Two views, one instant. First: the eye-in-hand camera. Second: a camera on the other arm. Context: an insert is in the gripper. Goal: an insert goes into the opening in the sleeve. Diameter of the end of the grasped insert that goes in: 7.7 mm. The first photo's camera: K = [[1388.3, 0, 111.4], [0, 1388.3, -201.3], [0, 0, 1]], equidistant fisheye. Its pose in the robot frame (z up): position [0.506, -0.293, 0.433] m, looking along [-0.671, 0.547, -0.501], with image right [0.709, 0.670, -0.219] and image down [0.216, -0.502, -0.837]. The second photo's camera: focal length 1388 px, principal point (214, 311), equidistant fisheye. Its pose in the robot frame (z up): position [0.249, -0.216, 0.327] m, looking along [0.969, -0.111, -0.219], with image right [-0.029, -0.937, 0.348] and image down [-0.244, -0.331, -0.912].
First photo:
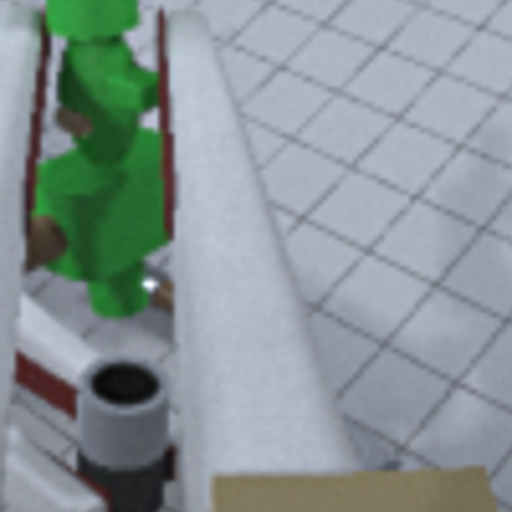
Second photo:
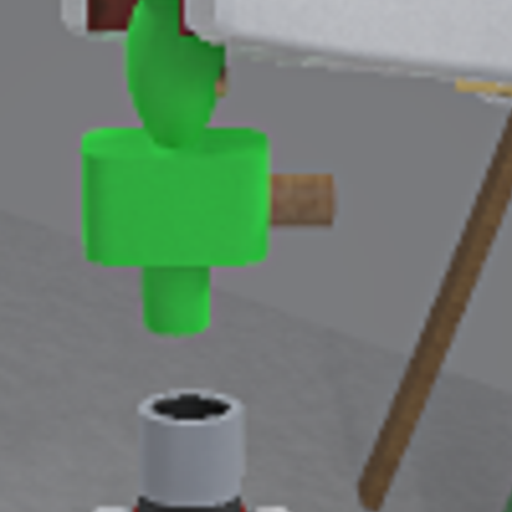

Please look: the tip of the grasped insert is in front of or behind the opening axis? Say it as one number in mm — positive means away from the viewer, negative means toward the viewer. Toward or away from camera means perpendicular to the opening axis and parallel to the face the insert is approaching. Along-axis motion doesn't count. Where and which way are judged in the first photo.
3

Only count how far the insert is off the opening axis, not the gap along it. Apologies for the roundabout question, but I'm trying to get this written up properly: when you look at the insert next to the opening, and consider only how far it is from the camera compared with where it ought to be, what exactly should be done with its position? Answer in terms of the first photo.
Move it closer to the camera

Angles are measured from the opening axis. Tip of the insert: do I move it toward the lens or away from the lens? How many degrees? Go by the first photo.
Away from the lens, 6°

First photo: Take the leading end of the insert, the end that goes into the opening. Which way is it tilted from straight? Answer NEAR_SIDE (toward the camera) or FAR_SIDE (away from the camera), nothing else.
NEAR_SIDE

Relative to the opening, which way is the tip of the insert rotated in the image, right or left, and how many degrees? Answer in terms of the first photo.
Right, 6 degrees

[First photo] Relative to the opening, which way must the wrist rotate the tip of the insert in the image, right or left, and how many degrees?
Left, 6 degrees
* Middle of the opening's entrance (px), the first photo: (124, 383)
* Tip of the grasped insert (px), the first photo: (119, 304)
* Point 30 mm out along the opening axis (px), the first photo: (132, 200)
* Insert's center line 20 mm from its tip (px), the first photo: (107, 170)
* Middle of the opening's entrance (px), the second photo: (190, 407)
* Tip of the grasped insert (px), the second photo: (176, 323)
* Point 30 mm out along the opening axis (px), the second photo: (190, 156)
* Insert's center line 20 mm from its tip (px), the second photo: (175, 155)
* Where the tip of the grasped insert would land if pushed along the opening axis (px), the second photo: (176, 415)
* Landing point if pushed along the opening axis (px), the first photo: (116, 367)
